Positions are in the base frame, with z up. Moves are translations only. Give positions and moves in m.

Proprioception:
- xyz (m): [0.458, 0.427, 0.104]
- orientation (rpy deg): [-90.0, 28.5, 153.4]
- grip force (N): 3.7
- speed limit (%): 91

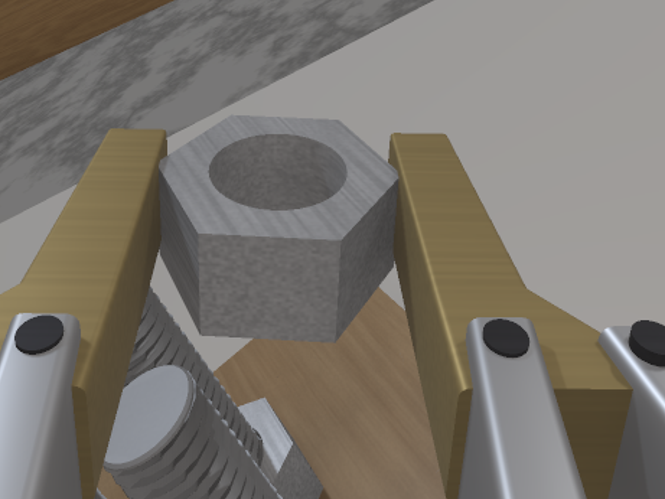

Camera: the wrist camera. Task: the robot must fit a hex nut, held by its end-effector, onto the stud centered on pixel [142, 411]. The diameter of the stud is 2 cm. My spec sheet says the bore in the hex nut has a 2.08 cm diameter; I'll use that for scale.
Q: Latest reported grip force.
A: 3.7 N

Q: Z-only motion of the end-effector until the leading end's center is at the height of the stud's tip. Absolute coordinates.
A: [0.458, 0.427, 0.086]

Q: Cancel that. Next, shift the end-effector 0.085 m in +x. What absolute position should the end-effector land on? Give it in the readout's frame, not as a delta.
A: [0.543, 0.427, 0.104]
